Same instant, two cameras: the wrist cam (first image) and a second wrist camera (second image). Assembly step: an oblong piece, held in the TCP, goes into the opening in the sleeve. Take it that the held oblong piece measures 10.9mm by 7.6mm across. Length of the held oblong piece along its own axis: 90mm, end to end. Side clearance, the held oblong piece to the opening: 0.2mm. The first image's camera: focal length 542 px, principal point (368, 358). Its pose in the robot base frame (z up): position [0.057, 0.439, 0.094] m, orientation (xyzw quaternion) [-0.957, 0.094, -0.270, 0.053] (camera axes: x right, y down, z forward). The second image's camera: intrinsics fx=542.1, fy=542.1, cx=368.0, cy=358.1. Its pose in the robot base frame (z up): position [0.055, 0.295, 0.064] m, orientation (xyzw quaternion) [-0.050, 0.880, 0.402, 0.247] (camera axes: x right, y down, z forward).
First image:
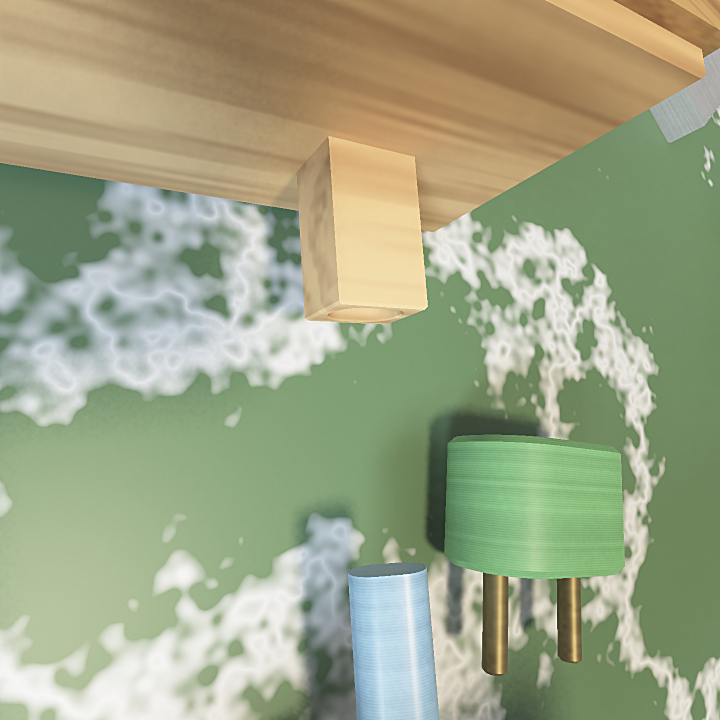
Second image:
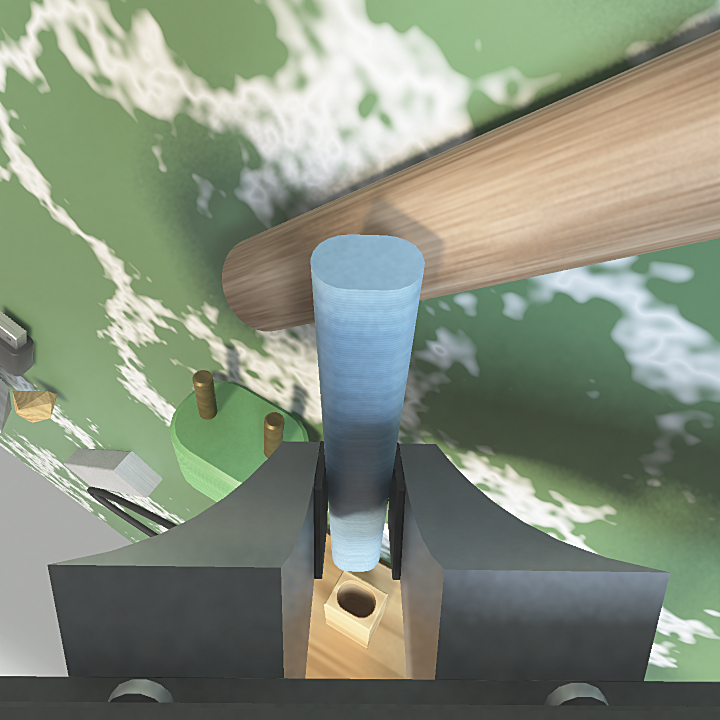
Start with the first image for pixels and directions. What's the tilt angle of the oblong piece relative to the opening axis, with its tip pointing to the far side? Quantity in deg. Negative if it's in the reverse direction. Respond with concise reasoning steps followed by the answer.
If it were straight, the oblong piece would be seen about 104° from end-on
It's seen about 102° from end-on
Its rear end leans 104 - 102 = 2° to the near side, so its tip points to the far side
So: 2
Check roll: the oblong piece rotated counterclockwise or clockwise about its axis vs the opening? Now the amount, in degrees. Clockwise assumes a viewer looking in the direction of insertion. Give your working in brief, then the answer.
Across its tip, its midline runs from (348, 572) to (426, 566)
Matched to the opening, that would run from (353, 576) to (419, 562)
So it's rolled about 28° counterclockwise
So: Counterclockwise, 28 degrees
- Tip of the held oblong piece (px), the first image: (387, 569)
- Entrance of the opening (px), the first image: (365, 315)
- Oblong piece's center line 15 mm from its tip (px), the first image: (396, 686)
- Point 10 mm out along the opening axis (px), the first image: (370, 383)
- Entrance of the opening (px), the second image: (356, 598)
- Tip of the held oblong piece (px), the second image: (356, 554)
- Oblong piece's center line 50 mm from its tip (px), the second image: (360, 452)
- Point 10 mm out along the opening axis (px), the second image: (356, 588)
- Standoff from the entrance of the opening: 35.7 mm
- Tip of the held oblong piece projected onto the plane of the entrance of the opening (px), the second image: (354, 596)
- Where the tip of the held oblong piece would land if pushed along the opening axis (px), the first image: (369, 315)
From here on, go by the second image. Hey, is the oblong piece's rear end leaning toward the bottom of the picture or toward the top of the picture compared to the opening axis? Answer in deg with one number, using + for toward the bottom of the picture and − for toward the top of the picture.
1
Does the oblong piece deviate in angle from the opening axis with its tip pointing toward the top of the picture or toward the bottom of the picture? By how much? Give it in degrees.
Up, 1 degree
